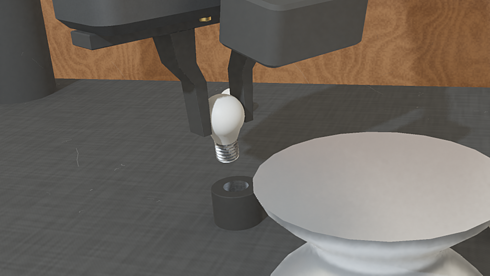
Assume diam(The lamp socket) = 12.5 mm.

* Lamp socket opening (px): [235, 186]
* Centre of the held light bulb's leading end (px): [227, 156]
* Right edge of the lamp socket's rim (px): [248, 184]
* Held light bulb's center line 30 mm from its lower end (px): [221, 107]
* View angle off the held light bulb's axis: 51°
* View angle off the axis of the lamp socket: 65°
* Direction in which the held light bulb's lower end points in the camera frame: [0.08, 0.79, 0.60]
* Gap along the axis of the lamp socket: 11 mm
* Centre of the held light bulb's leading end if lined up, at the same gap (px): [234, 166]
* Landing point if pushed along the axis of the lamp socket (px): [229, 175]

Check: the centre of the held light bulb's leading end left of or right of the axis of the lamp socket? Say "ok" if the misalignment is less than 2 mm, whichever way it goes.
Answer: Left

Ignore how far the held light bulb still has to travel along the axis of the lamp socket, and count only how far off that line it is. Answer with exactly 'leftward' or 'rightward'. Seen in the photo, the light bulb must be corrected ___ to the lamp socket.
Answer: rightward

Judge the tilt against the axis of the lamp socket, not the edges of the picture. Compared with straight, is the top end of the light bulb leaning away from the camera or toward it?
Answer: Toward

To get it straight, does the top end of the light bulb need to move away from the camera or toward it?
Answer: Away

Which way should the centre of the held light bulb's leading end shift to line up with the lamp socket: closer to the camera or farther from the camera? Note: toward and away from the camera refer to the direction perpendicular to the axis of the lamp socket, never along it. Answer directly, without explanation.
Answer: Closer
